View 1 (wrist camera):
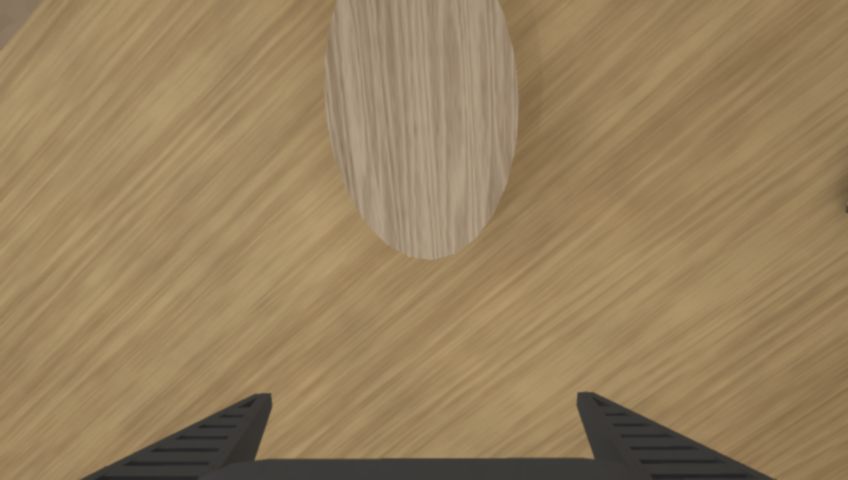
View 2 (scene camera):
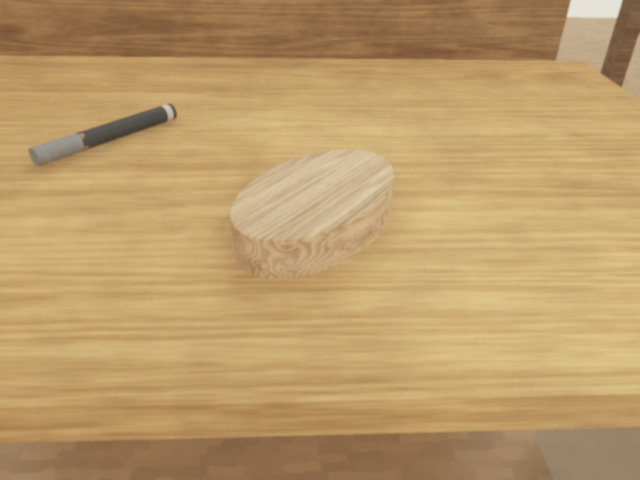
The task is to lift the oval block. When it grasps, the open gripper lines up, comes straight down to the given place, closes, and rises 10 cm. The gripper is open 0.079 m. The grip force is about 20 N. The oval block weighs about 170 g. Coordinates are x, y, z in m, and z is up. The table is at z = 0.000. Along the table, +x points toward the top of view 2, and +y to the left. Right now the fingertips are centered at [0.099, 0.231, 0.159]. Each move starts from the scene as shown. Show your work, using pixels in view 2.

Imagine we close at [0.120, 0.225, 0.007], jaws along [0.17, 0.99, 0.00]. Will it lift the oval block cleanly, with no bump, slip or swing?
Open fingertips: [326, 166] and [422, 175]
Their height above the table: 0.007 m
Way in: clear.
Between the pads: nothing. They close 0.007 m to the side of it.
Answer: No

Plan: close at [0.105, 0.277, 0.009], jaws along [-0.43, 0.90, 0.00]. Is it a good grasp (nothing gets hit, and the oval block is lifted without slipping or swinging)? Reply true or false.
Open fingertips: [262, 185] and [353, 167]
Their height above the table: 0.009 m
Way in: clear.
The fingers overlap it by 0.020 m from their tips.
They only catch its edge, so the first finger pushes it aside.
Answer: false
